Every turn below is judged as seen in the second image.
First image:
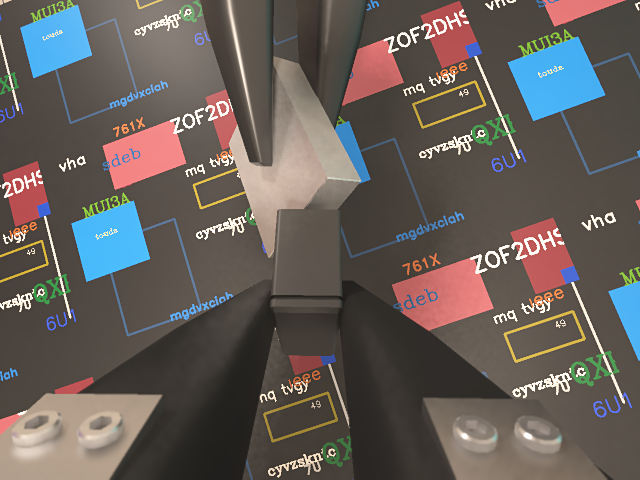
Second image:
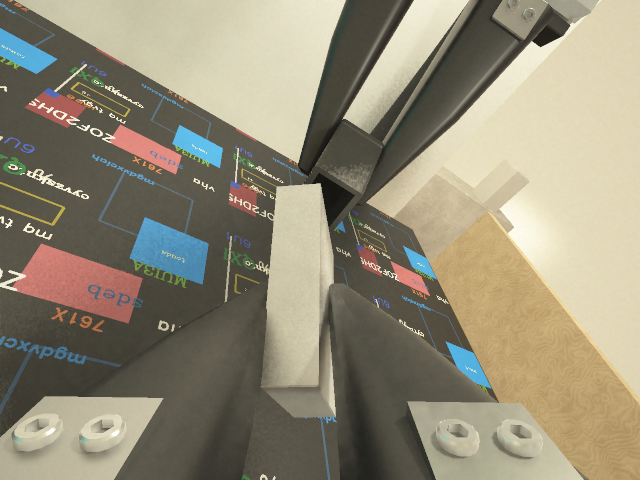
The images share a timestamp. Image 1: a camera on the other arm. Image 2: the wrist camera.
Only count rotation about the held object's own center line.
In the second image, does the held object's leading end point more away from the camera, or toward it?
Away

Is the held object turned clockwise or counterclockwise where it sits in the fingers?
Counterclockwise
